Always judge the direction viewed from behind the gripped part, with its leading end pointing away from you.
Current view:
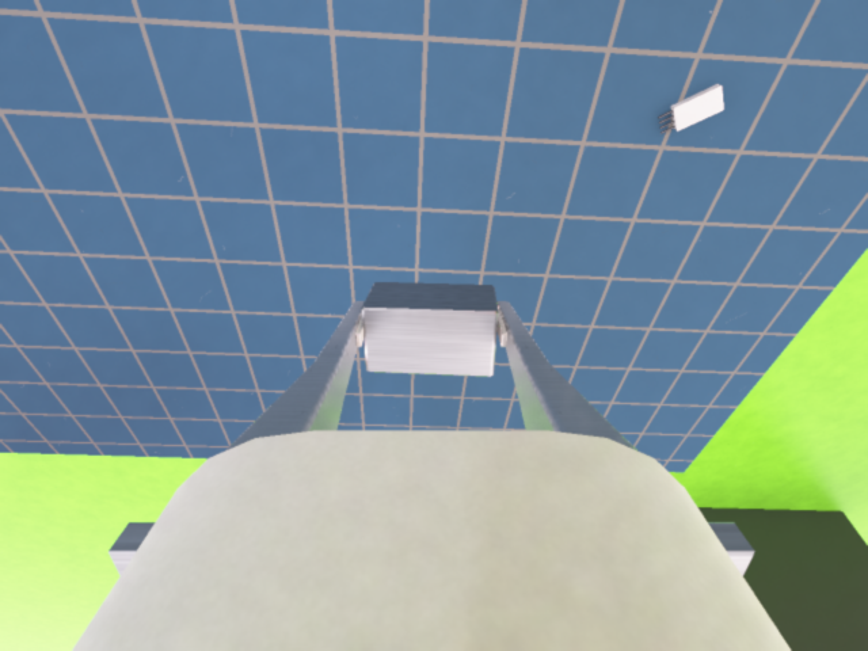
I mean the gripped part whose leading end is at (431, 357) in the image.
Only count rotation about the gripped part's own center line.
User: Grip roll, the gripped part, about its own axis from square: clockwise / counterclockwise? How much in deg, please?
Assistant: Clockwise, 4.1°
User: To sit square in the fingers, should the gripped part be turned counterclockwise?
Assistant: Yes
